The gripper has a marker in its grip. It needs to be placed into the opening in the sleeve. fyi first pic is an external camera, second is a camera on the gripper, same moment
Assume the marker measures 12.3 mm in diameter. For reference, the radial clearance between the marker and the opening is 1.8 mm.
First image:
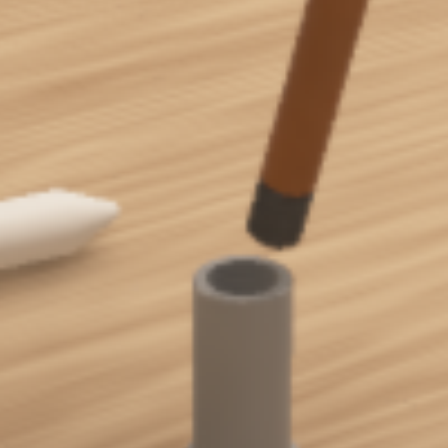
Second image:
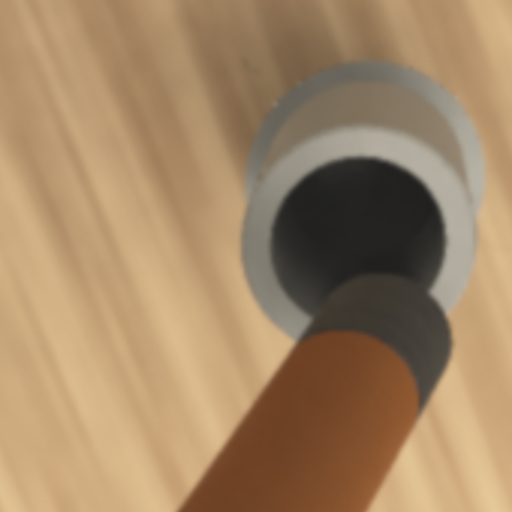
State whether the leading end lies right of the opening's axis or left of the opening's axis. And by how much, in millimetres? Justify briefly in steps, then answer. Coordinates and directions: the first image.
Leading end at (272, 234), opening at (242, 277)
Gap along the axis ≈ 8.0 mm
Pushed straight in, it lands at (272, 268)
Its miss has a component of 29.7 px right
Scale that way ≈ 4.7 px/mm
Offset = 29.7 / 4.7 = 6.3 mm
Answer: Right, 6.3 mm
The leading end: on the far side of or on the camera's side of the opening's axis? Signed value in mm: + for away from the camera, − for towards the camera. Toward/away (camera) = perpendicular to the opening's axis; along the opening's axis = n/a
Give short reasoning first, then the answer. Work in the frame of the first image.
Leading end at (272, 234), opening at (242, 277)
Gap along the axis ≈ 8.0 mm
Pushed straight in, it lands at (272, 268)
Its miss has a component of 8.8 px away from the camera
Scale that way ≈ 2.23 px/mm
Offset = 8.8 / 2.23 = 3.9 mm
Answer: 3.9
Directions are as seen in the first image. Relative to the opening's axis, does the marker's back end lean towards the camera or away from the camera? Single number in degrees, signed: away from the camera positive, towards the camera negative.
-10
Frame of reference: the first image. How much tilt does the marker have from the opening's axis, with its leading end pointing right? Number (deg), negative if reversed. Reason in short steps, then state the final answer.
Leading end at (272, 234)
50 mm back along its center line: (326, 39)
If it were straight, that would be at (274, 14)
The difference has a component of 51.8 px right
At about 4.83 px/mm, that's 51.8 / 4.83 = 10.7 mm
Its back end leans asin(10.7 / 50) = 12° that way, so its leading end points left
Answer: -12
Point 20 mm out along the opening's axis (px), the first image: (243, 190)
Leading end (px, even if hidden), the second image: (385, 335)
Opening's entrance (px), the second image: (357, 243)
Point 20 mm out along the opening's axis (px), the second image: (353, 280)
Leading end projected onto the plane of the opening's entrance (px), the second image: (386, 318)
